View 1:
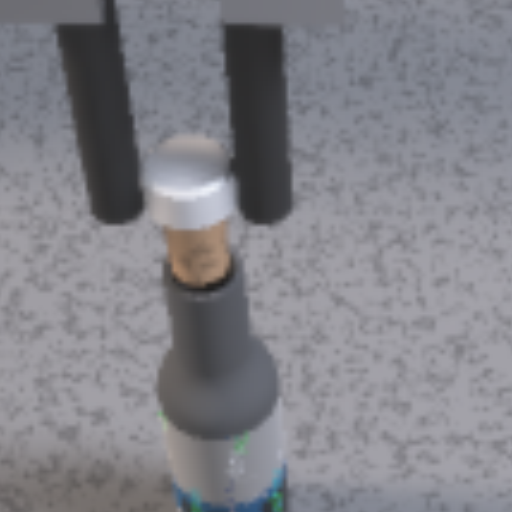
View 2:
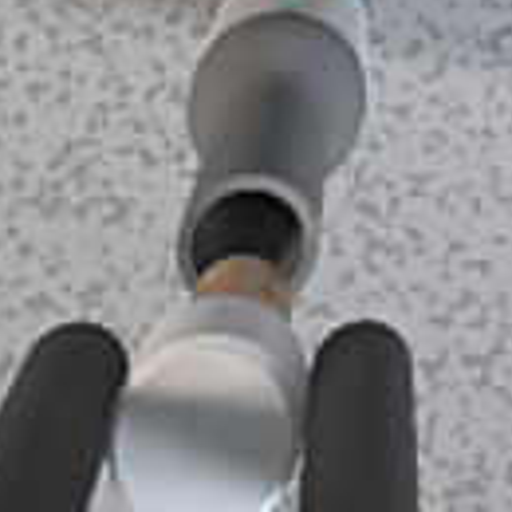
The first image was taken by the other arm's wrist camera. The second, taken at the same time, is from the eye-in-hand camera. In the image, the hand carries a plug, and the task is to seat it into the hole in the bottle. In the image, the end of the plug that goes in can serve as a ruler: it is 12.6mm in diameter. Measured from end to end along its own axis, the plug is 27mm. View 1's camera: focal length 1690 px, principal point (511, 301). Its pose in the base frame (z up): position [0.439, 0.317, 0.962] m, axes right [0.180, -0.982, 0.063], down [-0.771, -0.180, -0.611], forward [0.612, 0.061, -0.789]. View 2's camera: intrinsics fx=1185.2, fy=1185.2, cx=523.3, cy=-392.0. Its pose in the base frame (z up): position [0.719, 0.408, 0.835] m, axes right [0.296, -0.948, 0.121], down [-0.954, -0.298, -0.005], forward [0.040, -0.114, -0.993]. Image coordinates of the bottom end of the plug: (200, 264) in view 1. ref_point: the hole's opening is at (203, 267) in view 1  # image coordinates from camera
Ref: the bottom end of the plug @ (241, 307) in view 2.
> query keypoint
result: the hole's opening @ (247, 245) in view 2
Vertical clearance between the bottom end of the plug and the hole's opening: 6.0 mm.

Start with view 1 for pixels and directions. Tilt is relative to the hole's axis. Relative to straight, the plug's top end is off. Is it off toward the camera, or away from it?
away
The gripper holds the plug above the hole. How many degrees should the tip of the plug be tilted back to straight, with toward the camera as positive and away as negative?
-7°
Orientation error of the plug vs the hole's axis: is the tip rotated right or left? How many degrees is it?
0 degrees
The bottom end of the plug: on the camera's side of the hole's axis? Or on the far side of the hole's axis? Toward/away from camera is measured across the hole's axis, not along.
camera's side
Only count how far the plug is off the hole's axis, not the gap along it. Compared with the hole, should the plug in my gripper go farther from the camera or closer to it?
It should go farther from the camera.
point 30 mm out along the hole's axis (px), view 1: (190, 168)
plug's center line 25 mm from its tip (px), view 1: (187, 169)
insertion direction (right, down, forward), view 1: [-0.06, 0.61, 0.79]
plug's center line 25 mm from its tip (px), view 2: (206, 432)
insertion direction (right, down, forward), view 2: [-0.12, 0.00, 0.99]
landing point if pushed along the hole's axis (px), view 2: (247, 278)
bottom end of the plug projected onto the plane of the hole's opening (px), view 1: (202, 283)
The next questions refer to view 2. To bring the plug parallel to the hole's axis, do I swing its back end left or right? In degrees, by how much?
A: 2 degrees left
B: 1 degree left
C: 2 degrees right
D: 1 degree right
C
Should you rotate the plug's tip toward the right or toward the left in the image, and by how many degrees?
Toward the left, 2°
